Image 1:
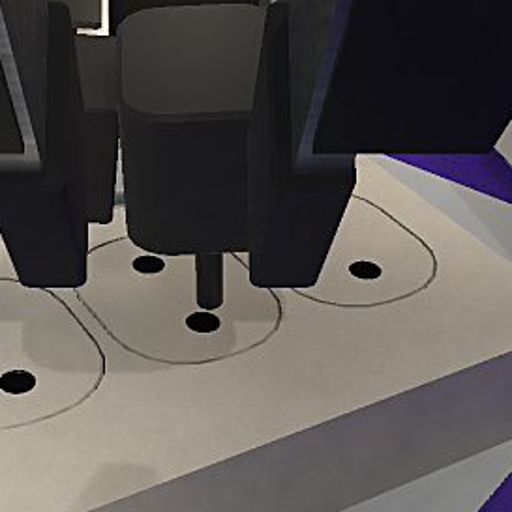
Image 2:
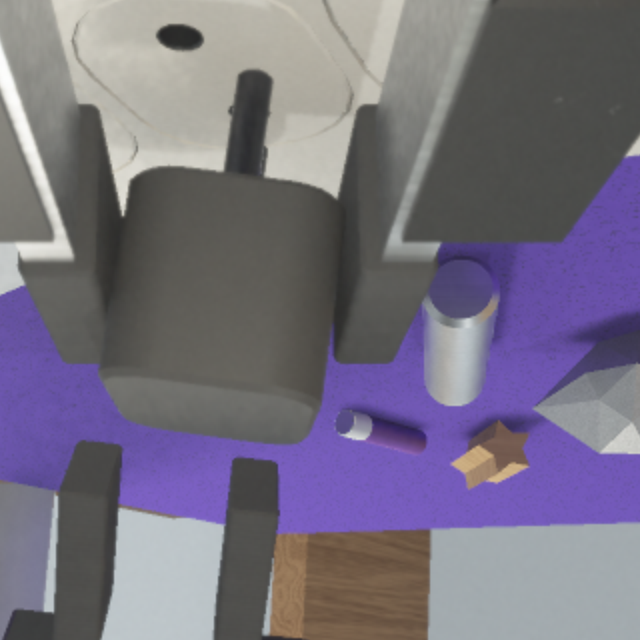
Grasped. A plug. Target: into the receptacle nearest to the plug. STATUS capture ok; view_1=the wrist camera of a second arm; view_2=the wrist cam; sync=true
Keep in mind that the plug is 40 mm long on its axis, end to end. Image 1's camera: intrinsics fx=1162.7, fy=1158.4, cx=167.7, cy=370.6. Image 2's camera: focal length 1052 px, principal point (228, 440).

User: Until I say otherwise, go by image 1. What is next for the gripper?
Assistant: Tilt the plug's rear end 4 degrees right and 3 degrees to the far side, pivoting on its tip. Turn it 27 degrees counterclockwise, as seen from its rear end. Move the plug 5.1 mm left and 0.7 mm to the near side. Then guide it straight in.
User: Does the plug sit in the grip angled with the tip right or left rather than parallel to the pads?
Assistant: right
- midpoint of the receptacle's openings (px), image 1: (175, 292)
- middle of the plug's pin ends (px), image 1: (206, 268)
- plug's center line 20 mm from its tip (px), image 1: (204, 168)
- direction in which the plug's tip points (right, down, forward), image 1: [0.04, 0.74, 0.67]
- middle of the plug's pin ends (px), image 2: (254, 113)
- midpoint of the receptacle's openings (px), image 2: (216, 77)
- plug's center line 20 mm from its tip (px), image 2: (232, 261)
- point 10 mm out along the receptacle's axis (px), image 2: (211, 148)
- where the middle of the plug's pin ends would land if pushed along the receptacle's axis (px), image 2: (256, 78)
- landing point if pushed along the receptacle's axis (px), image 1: (204, 291)
